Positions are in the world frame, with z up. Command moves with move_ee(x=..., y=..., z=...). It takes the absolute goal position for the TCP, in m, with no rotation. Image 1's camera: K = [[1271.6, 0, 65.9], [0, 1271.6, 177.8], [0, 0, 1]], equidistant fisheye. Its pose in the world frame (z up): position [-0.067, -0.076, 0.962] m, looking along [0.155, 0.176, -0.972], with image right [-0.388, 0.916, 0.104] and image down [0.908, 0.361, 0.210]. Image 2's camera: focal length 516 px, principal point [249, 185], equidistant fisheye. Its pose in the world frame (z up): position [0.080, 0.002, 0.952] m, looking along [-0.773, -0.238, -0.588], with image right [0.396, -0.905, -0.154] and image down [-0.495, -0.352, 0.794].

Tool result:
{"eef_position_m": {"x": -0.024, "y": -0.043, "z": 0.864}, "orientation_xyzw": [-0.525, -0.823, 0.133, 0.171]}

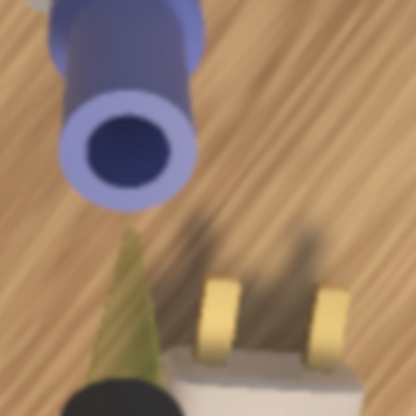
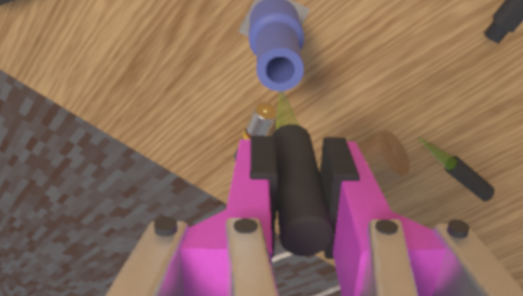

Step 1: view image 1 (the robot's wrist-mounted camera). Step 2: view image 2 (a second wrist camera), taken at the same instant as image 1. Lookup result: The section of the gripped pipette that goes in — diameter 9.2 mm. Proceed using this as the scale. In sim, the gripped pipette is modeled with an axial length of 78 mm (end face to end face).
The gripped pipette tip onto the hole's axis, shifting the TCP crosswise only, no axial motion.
move_ee(x=-0.024, y=-0.043, z=0.864)
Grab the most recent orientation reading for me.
[-0.525, -0.823, 0.133, 0.171]
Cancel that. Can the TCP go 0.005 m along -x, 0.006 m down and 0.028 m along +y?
move_ee(x=-0.029, y=-0.015, z=0.858)
